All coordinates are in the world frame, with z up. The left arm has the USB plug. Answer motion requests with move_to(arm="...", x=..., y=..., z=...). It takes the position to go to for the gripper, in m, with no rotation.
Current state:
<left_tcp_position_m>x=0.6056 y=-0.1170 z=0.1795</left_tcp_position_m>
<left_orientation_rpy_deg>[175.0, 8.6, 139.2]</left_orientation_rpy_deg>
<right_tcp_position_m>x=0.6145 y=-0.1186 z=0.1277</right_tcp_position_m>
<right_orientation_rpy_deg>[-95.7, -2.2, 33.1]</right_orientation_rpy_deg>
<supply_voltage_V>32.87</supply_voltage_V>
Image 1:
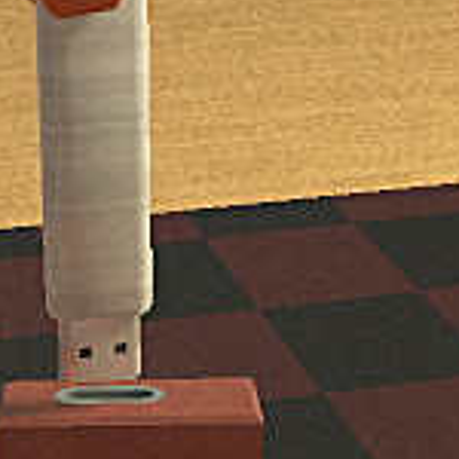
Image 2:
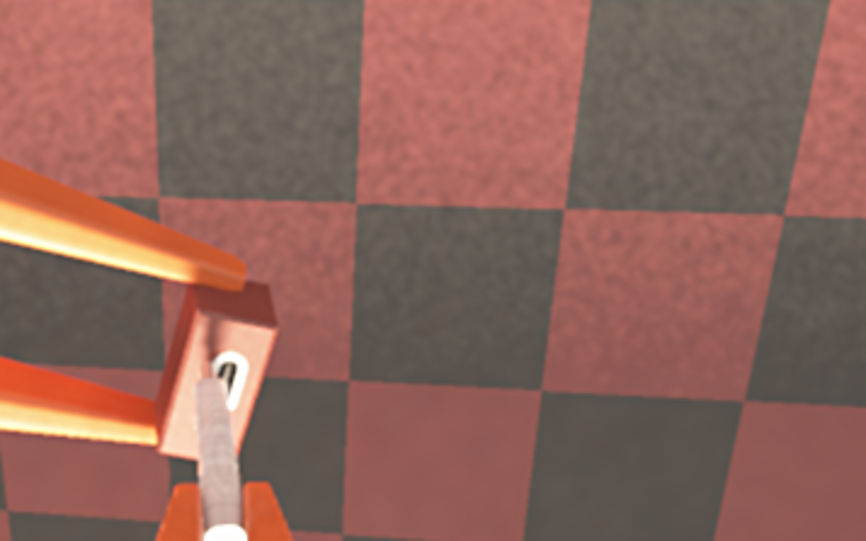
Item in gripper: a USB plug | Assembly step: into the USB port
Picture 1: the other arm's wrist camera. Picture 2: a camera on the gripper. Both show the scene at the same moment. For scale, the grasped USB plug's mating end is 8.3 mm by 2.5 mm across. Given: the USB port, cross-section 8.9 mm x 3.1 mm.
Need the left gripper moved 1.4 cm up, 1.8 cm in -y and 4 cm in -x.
move_to(arm="left", x=0.5656, y=-0.1350, z=0.1935)
